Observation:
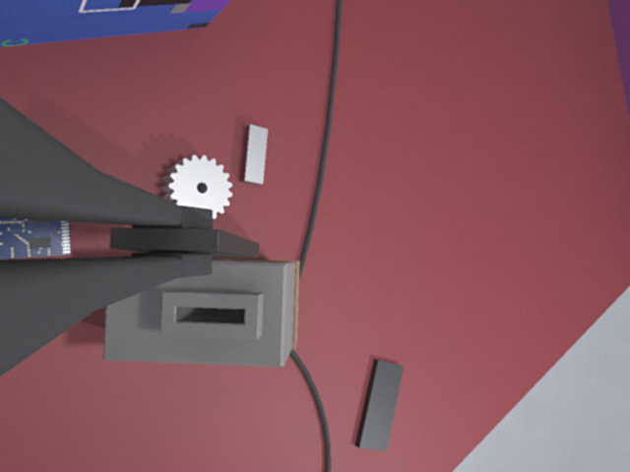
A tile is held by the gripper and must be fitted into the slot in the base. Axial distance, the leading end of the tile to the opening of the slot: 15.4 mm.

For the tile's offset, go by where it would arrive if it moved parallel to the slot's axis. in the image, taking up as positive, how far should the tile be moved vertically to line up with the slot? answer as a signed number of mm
-31 mm
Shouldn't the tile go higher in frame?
No
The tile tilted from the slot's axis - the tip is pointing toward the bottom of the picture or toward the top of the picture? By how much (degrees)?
Down, 1°
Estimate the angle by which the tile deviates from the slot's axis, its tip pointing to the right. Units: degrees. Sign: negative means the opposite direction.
1
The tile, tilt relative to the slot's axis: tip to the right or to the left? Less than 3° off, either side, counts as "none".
none
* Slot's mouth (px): [209, 315]
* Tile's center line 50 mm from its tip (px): [189, 243]
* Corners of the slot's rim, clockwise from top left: [175, 306], [244, 309], [243, 324], [175, 321]
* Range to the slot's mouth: 23.4 cm
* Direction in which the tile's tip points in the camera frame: [0.04, 0.07, 1.00]
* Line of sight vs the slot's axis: 16°
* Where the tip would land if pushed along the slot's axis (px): [230, 250]
